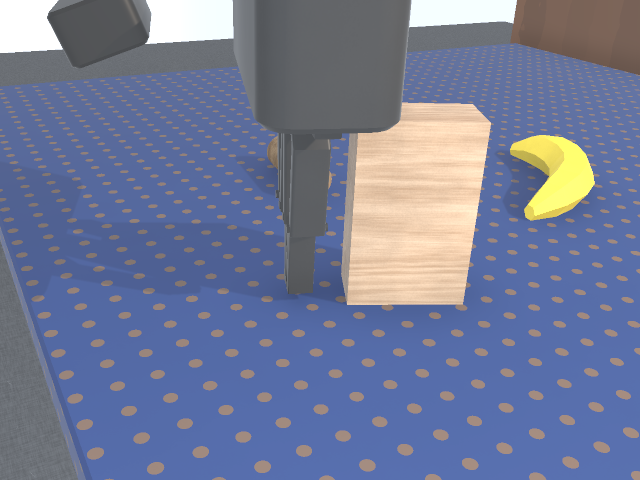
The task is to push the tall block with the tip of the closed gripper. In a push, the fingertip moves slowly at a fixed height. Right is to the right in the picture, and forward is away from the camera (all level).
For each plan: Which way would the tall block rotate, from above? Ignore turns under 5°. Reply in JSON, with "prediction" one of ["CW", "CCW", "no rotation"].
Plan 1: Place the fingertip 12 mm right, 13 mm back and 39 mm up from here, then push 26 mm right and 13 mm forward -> {"prediction": "no rotation"}
